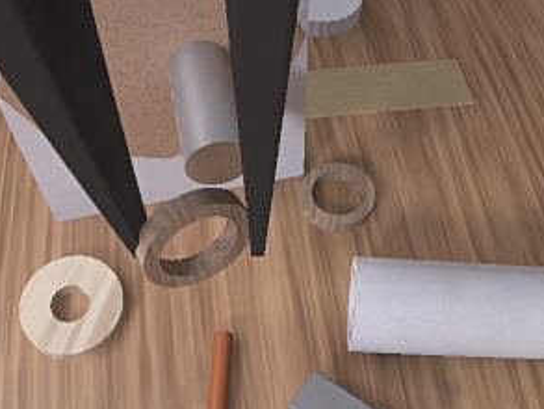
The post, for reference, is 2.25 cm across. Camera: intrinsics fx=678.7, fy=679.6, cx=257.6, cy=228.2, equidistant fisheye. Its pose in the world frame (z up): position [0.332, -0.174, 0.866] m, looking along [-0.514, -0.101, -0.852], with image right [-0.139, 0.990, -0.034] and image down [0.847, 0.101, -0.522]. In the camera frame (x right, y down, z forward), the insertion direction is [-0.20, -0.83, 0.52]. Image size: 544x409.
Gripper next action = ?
Tilt the held piece's tail end 16 degrees left and 4 degrees farther from the camera, pivoting on its leading end. Shift the held piece 13 mm right and 9 mm farther from the camera. Then push it straight on.

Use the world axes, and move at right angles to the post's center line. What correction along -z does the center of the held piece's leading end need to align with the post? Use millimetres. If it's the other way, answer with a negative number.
9

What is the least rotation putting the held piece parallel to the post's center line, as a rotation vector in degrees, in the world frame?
[-1, 4, -16]

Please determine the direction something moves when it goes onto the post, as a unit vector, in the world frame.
[-0.94, -0.33, 0.00]

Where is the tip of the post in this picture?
(218, 163)

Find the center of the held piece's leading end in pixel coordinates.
(189, 230)

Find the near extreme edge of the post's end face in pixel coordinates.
(215, 142)

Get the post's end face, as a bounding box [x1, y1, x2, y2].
[184, 141, 252, 184]

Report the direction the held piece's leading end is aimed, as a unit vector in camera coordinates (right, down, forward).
[-0.46, -0.70, 0.54]

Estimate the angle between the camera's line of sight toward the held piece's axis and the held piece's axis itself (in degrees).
54

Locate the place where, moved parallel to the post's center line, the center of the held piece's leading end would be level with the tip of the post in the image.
(176, 154)

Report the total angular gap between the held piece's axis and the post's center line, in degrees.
17
